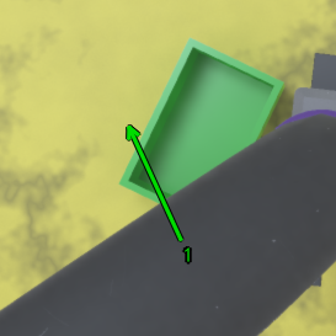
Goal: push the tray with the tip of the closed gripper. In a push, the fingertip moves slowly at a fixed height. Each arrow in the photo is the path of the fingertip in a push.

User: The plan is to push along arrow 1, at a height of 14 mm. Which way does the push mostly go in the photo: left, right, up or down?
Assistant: up

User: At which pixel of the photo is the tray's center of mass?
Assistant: [205, 133]

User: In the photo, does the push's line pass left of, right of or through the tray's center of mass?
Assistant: Left of it

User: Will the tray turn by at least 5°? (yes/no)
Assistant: yes
